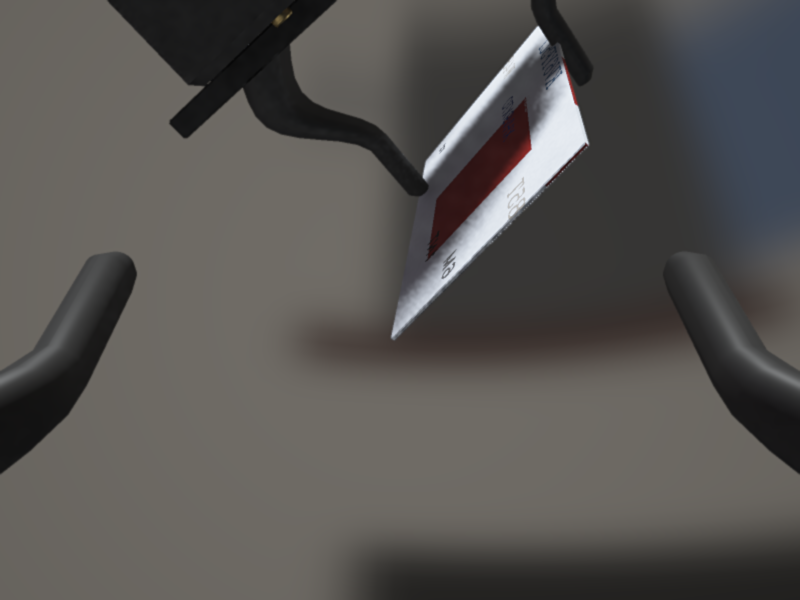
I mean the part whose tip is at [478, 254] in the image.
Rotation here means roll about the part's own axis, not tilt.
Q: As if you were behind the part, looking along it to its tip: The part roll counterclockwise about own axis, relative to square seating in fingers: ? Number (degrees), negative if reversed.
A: -15
